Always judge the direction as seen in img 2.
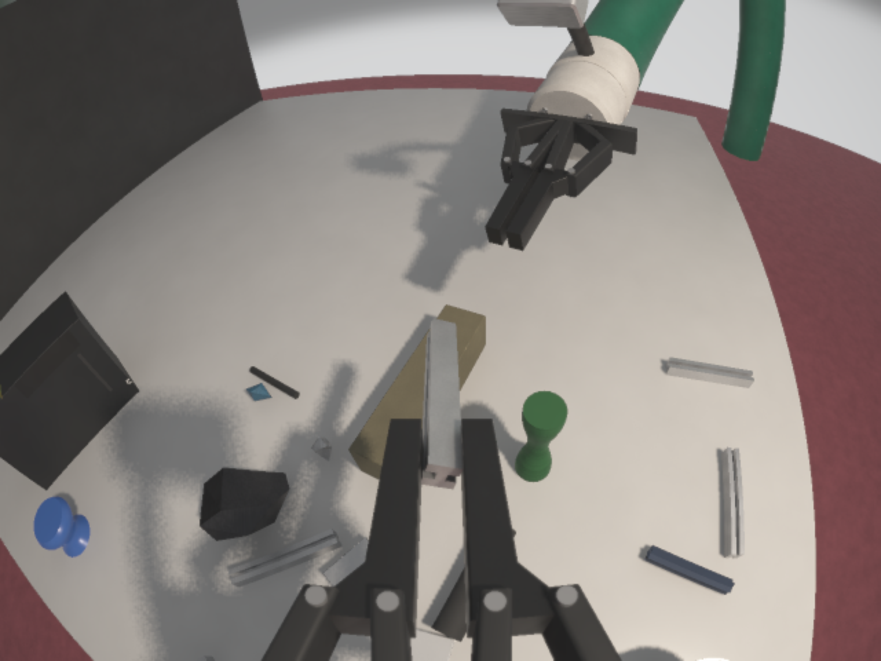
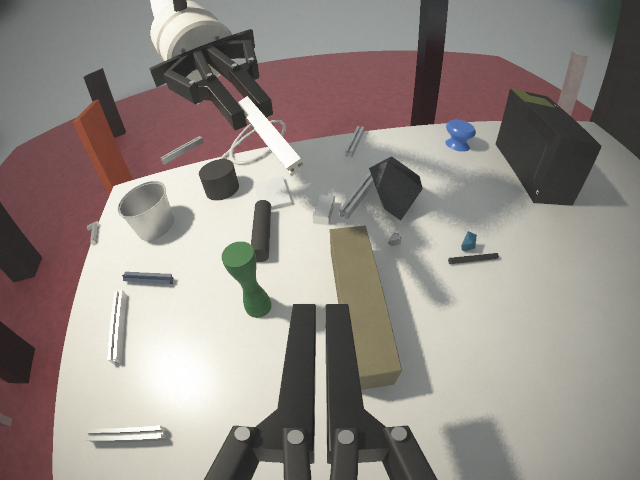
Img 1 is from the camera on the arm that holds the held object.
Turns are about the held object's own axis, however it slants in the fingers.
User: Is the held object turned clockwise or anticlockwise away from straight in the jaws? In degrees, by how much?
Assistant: 15.2 deg anticlockwise
